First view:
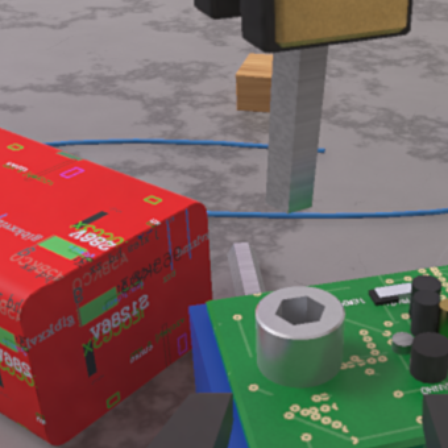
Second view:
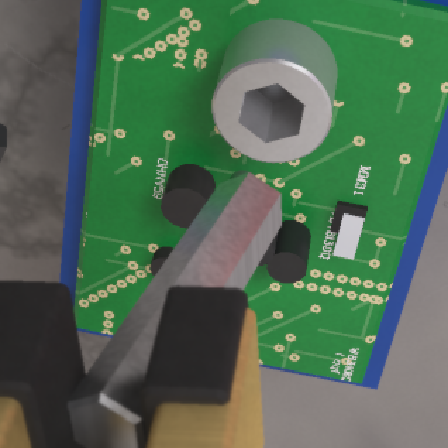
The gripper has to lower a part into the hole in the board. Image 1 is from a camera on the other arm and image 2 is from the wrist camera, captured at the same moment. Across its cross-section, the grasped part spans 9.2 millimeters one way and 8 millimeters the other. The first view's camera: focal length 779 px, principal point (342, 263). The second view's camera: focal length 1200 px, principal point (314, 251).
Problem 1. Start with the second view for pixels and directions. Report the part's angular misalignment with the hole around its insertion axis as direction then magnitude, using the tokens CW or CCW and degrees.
CCW 12.0
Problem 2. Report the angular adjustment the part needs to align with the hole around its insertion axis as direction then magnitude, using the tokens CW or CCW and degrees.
CW 12.0
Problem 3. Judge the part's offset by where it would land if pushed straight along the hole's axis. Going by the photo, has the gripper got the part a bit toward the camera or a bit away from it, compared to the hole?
A bit toward the camera, 2 mm.
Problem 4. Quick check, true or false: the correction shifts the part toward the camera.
False
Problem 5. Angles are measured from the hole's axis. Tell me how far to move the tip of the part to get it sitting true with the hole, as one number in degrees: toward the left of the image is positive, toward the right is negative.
13.0°
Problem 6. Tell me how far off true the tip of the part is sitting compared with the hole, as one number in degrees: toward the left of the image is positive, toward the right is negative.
-13.0°
